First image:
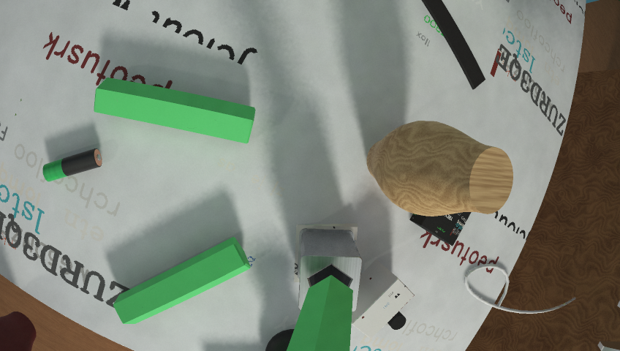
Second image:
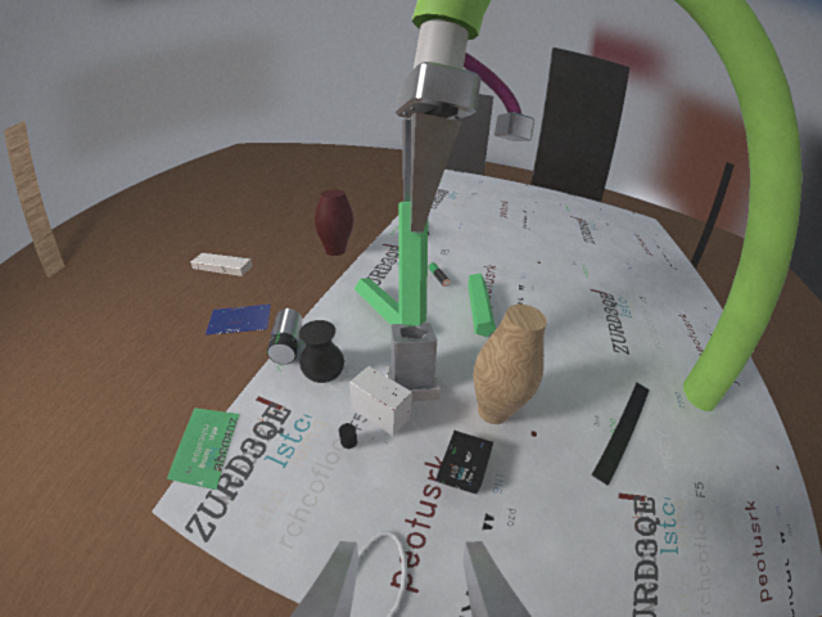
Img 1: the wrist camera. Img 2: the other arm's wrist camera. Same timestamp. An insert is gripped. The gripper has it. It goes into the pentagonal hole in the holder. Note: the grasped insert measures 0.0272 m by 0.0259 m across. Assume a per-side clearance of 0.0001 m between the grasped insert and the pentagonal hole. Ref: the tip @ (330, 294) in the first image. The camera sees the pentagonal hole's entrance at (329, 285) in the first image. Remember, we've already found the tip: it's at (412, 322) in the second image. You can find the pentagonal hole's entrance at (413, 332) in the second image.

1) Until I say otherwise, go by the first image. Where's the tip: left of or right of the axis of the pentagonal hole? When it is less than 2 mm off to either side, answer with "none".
none
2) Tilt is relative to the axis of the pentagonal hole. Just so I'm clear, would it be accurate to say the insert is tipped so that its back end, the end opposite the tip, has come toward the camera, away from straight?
Yes
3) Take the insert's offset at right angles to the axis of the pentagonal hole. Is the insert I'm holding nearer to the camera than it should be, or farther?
It's farther than it should be.
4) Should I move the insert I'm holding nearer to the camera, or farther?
I should move it nearer.
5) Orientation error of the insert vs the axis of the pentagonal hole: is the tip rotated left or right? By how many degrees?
Right, 9 degrees
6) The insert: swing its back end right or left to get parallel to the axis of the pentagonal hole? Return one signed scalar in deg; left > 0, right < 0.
-9
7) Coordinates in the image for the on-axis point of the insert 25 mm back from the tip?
(326, 315)
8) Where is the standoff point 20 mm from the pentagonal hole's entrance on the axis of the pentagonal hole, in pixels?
(331, 300)
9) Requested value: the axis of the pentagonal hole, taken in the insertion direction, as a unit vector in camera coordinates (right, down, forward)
[0.01, -0.13, 0.99]
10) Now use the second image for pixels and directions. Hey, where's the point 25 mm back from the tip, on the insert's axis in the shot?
(412, 297)
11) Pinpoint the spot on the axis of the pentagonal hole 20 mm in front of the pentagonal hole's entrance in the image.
(413, 313)
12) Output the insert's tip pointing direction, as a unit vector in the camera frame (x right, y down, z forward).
[-0.01, 0.97, 0.25]
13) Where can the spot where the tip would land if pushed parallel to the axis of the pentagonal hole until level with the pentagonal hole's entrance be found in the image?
(411, 332)
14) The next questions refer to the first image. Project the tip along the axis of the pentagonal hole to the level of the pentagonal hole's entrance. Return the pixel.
(329, 287)
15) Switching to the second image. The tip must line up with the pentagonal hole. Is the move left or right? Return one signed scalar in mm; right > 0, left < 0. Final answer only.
1
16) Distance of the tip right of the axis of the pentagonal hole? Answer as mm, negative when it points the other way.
-1
